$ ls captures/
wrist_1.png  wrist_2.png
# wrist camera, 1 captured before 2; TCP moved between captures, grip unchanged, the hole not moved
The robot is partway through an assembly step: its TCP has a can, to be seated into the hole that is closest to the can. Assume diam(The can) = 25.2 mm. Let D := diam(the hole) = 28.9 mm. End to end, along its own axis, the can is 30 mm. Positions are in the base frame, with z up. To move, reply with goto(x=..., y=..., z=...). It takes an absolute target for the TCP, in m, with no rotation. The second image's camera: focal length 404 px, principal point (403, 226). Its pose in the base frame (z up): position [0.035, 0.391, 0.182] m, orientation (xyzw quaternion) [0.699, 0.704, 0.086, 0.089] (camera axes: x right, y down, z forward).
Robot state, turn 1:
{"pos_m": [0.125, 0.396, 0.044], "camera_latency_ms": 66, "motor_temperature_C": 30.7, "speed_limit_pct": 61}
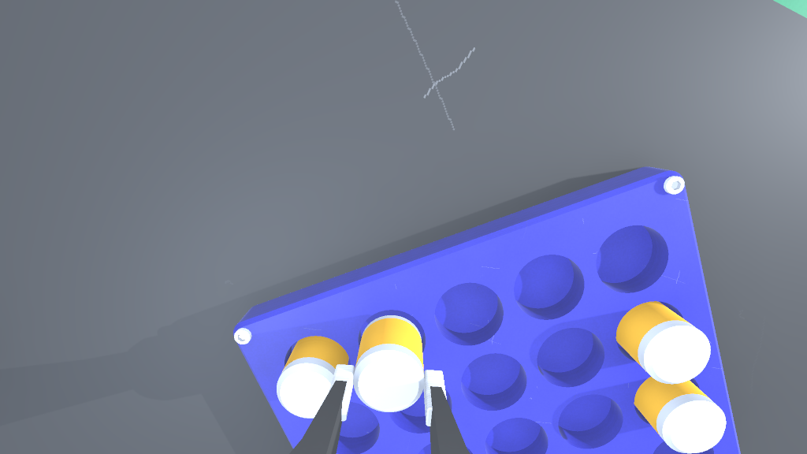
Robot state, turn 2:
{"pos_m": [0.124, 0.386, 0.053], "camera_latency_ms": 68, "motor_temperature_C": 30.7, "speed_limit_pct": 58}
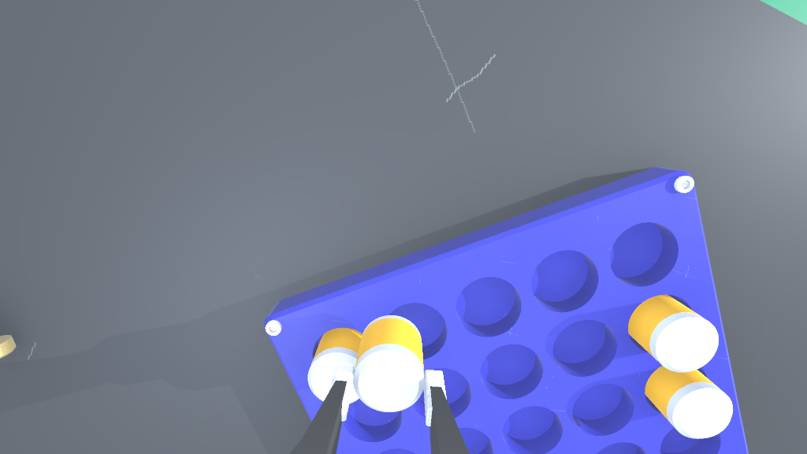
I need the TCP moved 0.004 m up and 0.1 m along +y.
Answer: goto(x=0.124, y=0.486, z=0.057)
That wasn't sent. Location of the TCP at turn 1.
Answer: [0.125, 0.396, 0.044]
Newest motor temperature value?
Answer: 30.7 C
